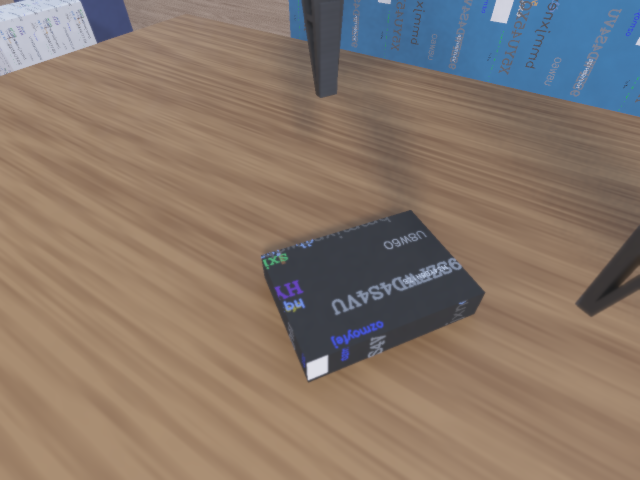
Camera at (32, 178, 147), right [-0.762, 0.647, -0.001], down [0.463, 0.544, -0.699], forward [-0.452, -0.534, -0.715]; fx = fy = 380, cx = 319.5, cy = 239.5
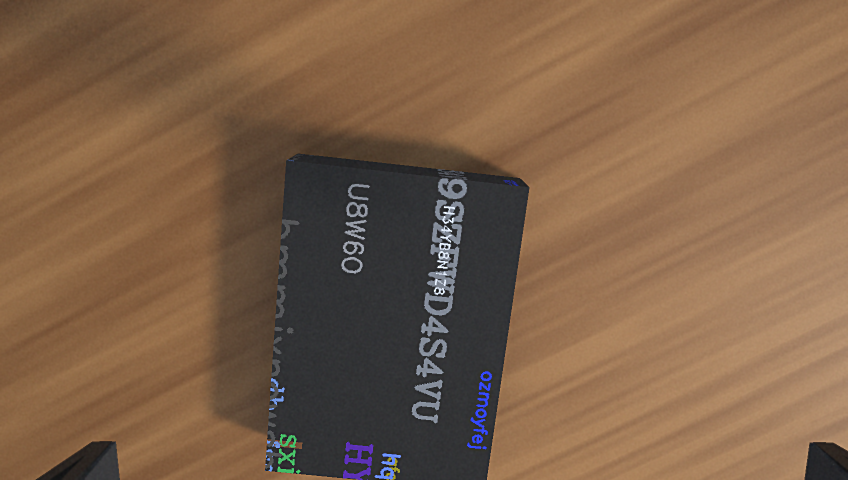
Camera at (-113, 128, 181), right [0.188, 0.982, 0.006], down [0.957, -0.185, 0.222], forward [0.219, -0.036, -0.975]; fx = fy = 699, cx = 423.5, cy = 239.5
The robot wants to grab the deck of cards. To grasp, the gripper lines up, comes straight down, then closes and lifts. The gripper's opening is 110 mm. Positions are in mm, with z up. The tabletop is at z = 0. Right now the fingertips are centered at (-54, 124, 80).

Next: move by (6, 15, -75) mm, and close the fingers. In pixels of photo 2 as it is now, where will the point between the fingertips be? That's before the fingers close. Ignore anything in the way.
(506, 324)

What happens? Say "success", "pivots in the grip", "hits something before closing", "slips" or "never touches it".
hits something before closing

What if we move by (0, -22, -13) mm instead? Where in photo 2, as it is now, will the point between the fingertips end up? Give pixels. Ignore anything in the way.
(336, 446)
